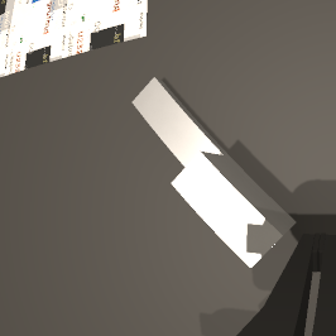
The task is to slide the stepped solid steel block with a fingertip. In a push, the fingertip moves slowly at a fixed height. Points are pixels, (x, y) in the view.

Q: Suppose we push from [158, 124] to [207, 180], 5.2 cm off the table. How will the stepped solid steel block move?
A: It slides along with almost no turn.
